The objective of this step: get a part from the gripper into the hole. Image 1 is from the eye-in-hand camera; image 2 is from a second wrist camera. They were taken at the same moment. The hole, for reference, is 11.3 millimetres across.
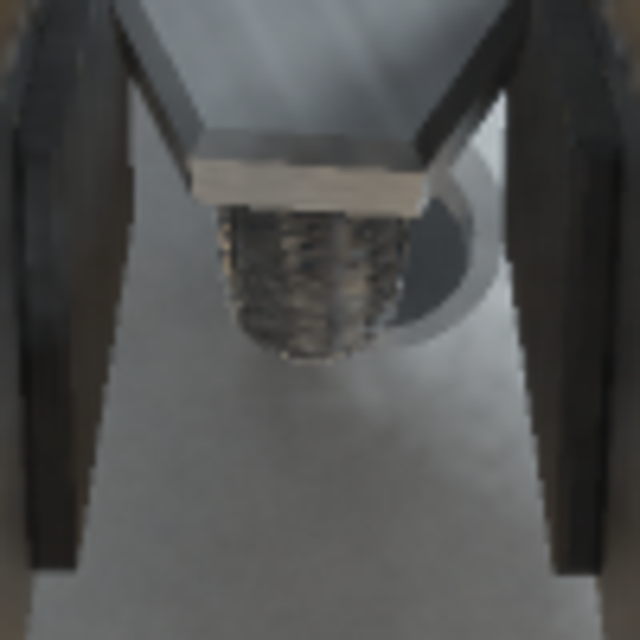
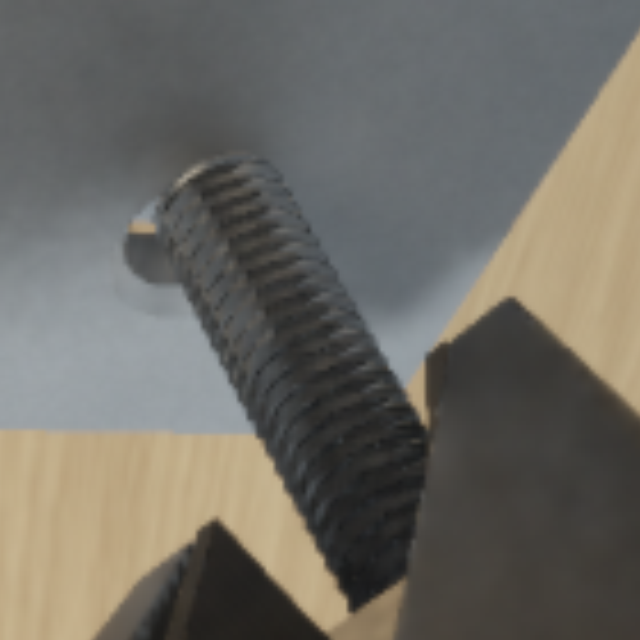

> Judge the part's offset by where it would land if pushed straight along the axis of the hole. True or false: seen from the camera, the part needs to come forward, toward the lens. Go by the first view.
False

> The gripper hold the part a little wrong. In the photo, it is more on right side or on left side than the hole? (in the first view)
Left side
